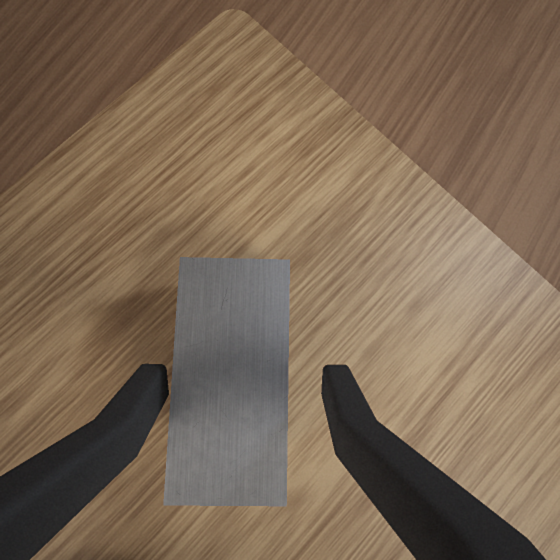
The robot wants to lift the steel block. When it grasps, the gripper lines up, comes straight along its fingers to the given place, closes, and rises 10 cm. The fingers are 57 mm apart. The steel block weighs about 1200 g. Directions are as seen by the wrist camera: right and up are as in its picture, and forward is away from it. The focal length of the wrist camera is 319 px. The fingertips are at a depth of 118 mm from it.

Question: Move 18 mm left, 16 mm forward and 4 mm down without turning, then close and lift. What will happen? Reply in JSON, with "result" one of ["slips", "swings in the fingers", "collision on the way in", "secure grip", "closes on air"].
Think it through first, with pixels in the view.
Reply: Open fingertips: [138, 378] and [274, 378]
Their height above the table: 20 mm
Way in: a finger hits the steel block at [287, 456].
Answer: {"result": "collision on the way in"}
